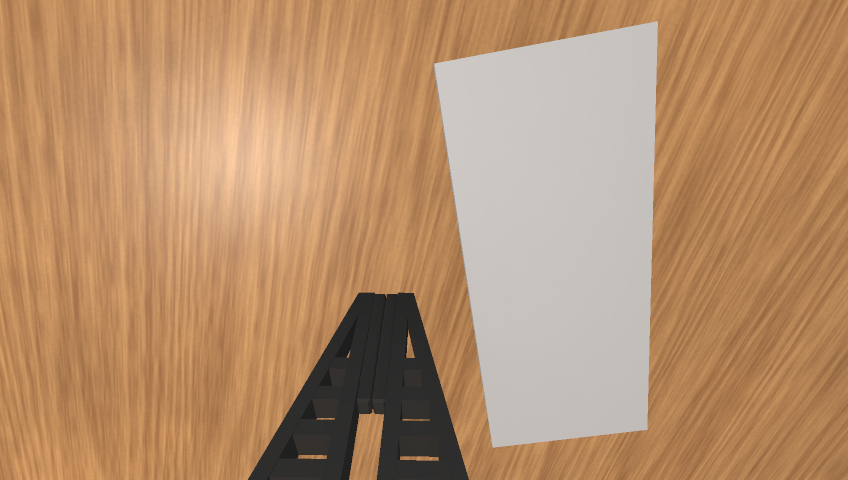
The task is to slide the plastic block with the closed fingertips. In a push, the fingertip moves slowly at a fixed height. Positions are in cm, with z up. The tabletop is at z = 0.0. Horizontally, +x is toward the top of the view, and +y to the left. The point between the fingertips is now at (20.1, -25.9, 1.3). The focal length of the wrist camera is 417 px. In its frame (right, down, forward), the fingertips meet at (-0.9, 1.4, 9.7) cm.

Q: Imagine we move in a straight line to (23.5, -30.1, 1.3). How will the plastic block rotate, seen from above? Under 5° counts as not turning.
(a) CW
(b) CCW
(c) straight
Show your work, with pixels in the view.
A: The push goes from (386, 299) to (589, 154).
In the view, it goes mostly right.
The center of mass is at (544, 255).
The push's line passes above the center of mass.
Pushing right, above the center of mass, turns it clockwise.
Answer: a

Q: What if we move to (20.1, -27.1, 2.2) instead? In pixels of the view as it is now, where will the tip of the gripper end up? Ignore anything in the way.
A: (439, 321)

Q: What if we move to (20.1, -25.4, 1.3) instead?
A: (365, 299)
